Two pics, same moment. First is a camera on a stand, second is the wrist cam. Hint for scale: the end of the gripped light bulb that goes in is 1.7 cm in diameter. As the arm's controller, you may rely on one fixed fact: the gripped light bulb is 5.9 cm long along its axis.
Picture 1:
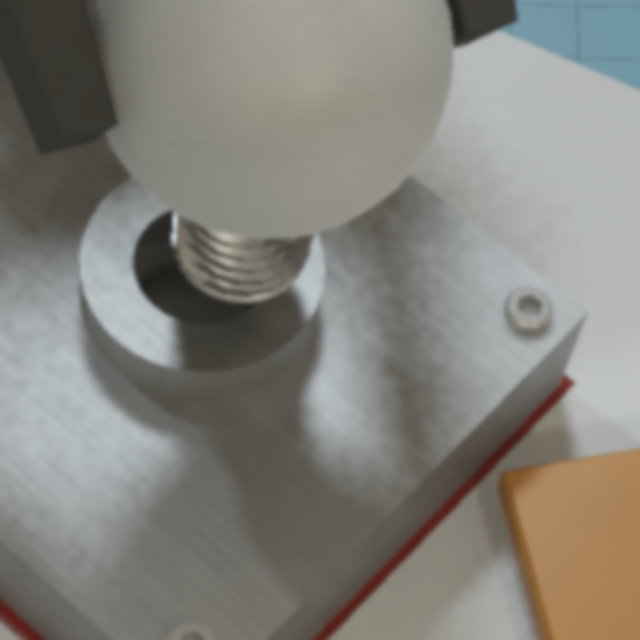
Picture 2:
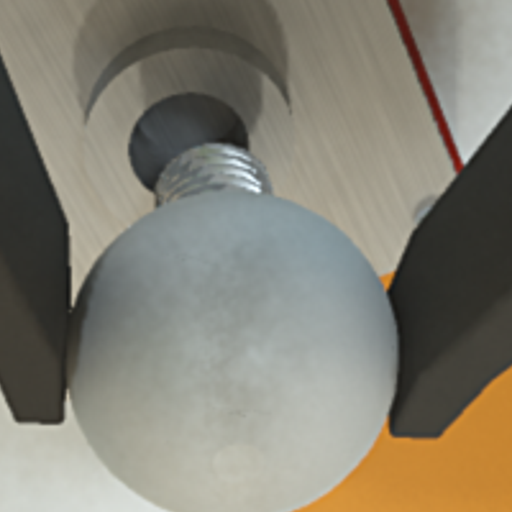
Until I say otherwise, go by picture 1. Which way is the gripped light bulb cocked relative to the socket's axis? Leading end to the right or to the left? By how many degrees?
1° left

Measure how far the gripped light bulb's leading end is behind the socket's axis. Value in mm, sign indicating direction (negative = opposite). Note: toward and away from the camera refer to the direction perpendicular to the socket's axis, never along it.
-1

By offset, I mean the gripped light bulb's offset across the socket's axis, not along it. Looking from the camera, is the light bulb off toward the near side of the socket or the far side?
Near side

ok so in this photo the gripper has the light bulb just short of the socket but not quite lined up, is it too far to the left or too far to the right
too far to the right

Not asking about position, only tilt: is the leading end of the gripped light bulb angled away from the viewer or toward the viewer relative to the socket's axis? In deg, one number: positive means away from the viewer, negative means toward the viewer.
0

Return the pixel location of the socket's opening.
x=202, y=263

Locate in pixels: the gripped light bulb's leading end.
x=241, y=245

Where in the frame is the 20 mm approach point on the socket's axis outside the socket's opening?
x=210, y=177

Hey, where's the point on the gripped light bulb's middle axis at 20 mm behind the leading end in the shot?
x=254, y=155

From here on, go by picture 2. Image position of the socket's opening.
x=188, y=149

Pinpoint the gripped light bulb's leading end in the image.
x=213, y=195

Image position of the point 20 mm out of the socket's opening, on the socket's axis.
x=190, y=218

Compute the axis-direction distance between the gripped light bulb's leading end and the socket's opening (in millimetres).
8

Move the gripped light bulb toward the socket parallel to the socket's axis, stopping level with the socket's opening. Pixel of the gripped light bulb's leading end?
x=211, y=169

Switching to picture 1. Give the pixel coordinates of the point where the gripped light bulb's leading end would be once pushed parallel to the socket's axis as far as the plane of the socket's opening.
x=237, y=276
